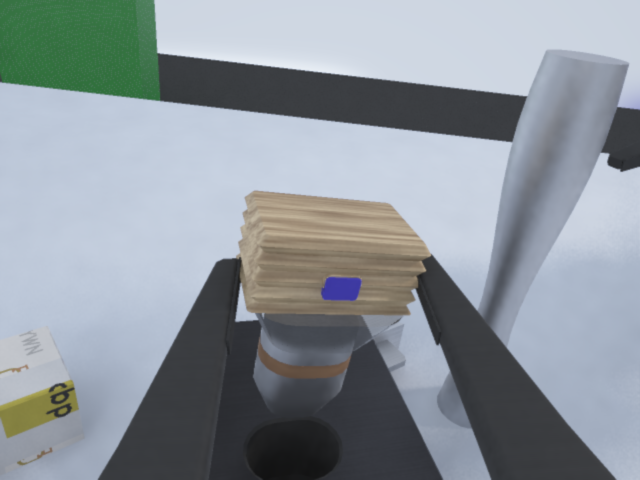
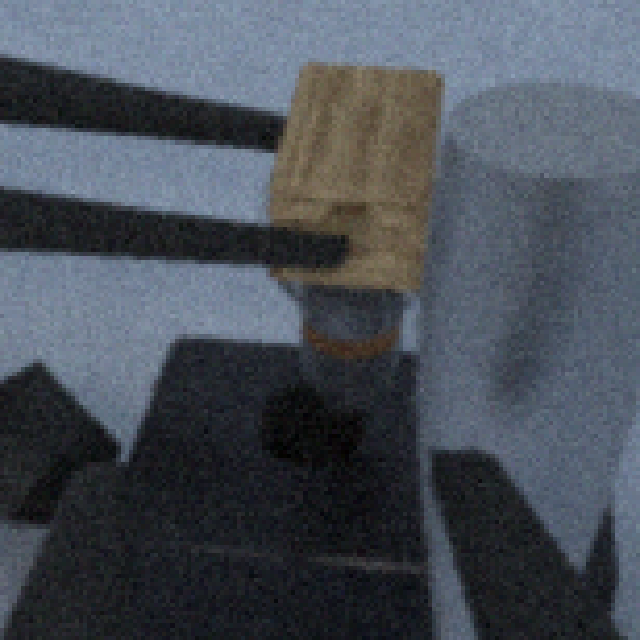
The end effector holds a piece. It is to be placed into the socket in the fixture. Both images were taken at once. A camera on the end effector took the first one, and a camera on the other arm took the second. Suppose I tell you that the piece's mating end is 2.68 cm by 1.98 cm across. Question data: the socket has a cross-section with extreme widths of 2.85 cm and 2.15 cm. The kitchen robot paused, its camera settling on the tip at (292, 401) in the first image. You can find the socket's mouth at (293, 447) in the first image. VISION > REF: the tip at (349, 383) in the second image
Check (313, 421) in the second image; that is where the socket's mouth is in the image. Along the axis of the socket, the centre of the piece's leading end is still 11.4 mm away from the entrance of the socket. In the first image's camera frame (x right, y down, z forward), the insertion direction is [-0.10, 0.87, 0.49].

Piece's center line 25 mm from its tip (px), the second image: (353, 289)
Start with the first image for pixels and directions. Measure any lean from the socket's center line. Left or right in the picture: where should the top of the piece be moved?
Left
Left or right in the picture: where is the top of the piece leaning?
Right
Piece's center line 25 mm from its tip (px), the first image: (308, 336)
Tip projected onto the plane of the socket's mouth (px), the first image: (290, 427)
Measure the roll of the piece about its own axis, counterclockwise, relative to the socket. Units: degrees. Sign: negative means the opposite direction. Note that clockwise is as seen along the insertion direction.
0
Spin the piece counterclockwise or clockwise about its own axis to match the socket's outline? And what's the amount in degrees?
0°
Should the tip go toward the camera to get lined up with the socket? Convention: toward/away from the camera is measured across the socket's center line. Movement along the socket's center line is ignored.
Yes
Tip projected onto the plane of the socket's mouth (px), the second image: (348, 425)
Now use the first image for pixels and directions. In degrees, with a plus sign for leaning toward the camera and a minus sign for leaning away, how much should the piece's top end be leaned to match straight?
+3°
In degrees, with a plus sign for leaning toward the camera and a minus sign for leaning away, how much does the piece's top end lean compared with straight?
-3°
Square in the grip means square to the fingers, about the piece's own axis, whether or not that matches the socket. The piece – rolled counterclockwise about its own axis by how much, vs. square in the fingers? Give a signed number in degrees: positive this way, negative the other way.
+11
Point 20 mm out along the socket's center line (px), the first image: (298, 401)
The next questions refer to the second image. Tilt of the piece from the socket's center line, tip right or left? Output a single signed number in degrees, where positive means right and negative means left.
-1
